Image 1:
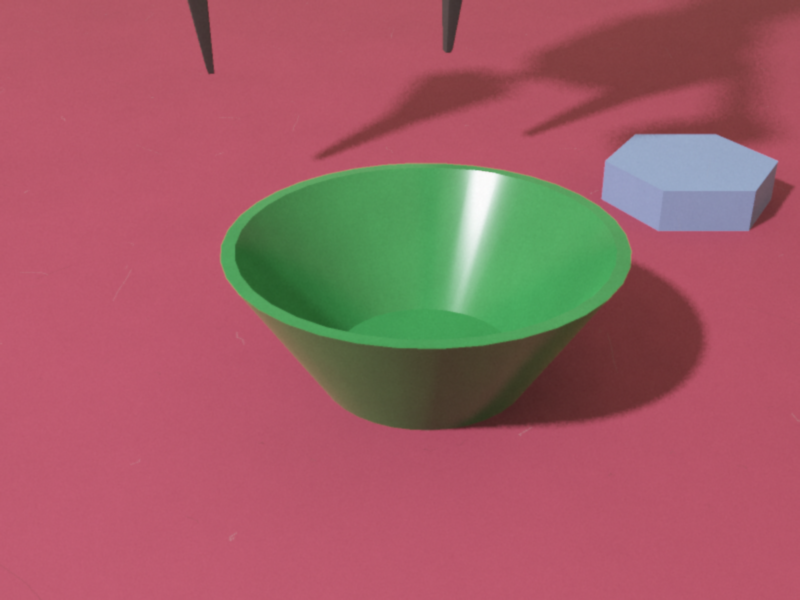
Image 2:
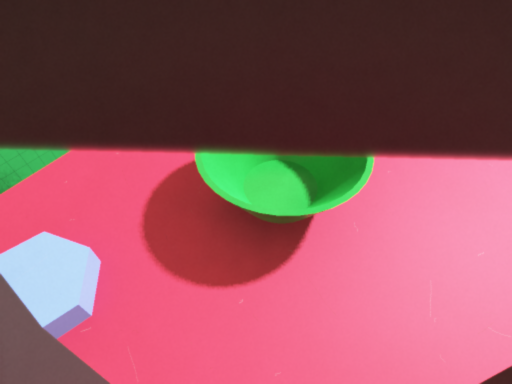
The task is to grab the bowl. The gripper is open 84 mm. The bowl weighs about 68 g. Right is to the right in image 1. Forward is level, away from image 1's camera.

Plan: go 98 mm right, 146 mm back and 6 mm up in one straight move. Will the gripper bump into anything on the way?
No.
